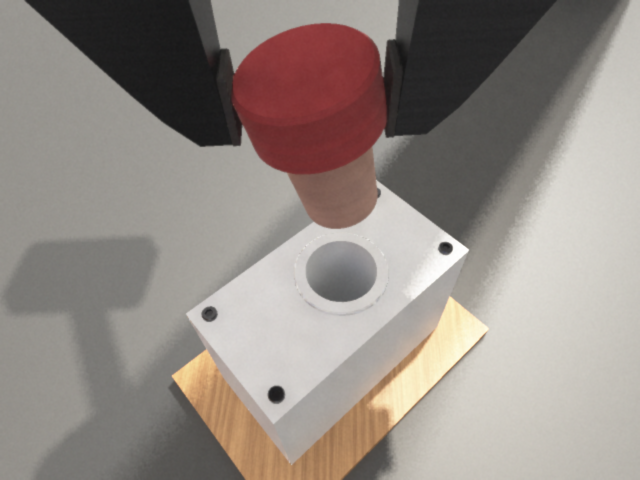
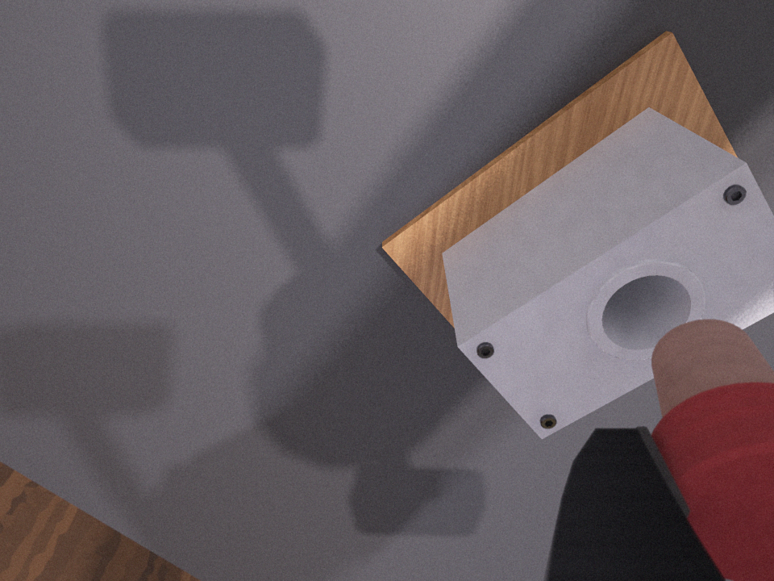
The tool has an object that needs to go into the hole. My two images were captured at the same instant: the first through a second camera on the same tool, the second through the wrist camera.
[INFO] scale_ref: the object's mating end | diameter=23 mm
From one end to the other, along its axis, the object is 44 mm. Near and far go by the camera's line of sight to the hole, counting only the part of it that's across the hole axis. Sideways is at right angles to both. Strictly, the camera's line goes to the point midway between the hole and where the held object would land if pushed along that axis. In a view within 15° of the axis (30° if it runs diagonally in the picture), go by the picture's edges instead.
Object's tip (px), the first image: (341, 198)
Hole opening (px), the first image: (341, 270)
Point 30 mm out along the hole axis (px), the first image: (341, 212)
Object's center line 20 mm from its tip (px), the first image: (326, 149)
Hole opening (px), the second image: (646, 313)
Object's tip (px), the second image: (701, 359)
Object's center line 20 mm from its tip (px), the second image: (728, 420)
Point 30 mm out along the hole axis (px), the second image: (696, 384)
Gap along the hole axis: 28.7 mm
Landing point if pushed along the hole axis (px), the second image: (651, 294)
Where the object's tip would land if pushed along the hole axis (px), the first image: (340, 254)
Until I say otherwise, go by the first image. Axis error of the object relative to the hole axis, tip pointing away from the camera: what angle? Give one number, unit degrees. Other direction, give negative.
1
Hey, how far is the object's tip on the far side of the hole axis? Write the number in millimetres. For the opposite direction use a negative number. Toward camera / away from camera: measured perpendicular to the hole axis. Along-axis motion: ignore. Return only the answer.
6.0
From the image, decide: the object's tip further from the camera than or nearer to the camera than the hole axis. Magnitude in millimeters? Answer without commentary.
6.0 mm further
